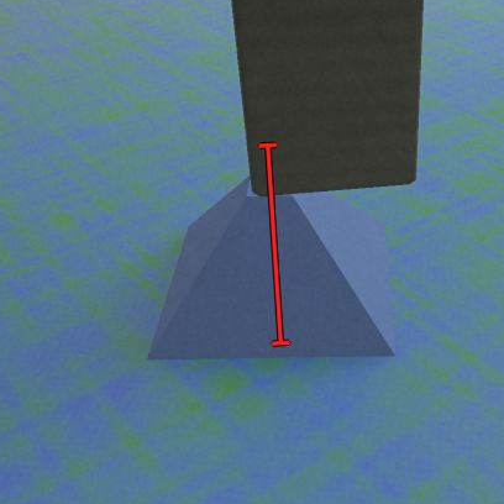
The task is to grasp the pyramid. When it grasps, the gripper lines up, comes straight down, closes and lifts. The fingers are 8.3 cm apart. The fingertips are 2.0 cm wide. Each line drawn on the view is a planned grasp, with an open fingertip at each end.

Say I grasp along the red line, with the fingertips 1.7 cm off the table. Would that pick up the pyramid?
No.
